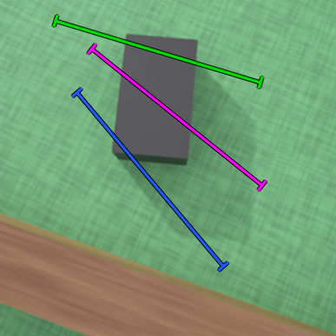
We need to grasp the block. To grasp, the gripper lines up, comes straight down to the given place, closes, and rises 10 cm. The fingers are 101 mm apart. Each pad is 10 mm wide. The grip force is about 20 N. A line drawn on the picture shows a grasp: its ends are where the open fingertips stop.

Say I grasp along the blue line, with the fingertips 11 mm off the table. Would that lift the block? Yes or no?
No
